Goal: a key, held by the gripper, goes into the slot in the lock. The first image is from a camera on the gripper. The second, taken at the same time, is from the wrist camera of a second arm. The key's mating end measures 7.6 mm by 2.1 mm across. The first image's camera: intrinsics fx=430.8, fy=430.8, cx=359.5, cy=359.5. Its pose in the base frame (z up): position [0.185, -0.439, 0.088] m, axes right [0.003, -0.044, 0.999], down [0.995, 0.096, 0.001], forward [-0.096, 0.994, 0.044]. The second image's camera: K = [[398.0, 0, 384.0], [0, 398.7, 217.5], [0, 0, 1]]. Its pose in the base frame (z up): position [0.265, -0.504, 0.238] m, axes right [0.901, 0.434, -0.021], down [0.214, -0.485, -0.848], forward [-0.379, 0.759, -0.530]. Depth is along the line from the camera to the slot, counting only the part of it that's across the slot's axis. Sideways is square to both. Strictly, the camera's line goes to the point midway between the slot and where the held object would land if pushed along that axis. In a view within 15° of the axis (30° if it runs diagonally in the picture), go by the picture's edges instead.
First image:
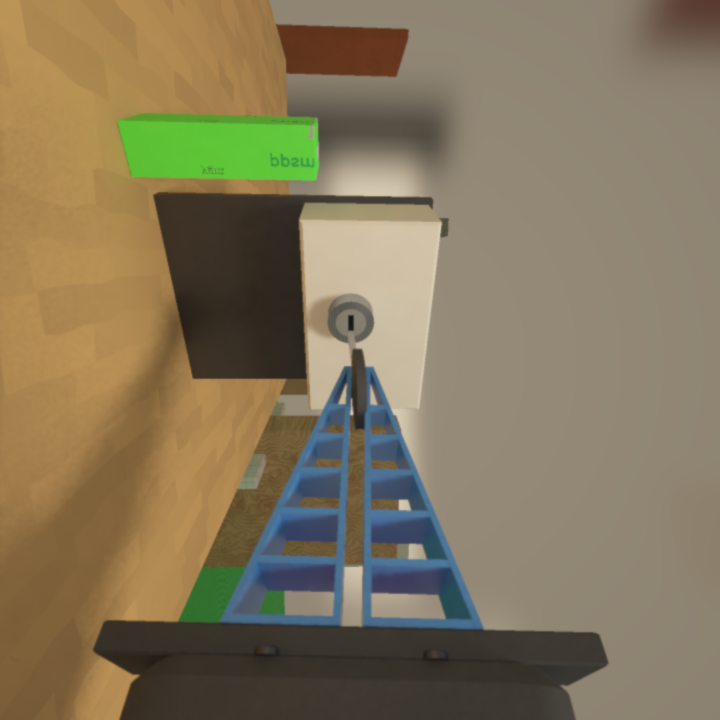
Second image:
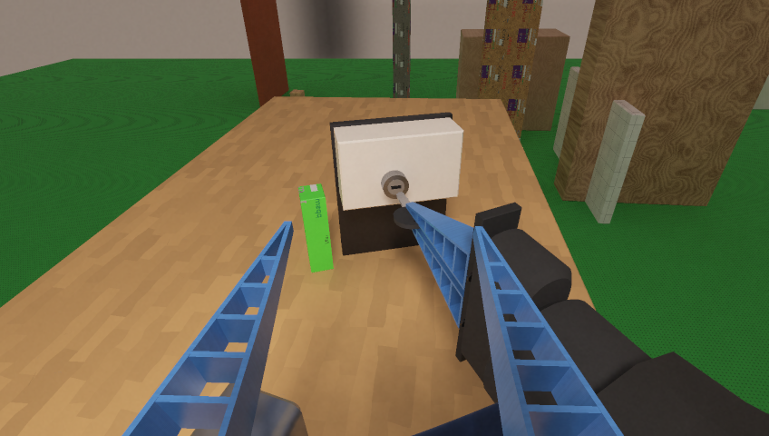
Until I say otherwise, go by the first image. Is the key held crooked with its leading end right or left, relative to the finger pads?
left

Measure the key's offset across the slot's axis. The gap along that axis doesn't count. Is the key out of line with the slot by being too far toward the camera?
No

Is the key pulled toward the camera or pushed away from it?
pushed

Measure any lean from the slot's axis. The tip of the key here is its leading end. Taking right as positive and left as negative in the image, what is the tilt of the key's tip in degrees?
-3°

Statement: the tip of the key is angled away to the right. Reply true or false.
false
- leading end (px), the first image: [350, 335]
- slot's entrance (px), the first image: [350, 323]
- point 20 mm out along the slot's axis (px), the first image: [351, 345]
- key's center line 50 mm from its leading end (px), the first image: [361, 407]
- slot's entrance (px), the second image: [396, 187]
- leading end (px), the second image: [400, 193]
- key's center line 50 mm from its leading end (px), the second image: [417, 224]
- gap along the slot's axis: 9.5 mm
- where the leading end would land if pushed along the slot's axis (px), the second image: [397, 187]
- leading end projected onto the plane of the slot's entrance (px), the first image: [350, 325]

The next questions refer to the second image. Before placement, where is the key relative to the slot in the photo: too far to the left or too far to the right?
It's too far to the right.
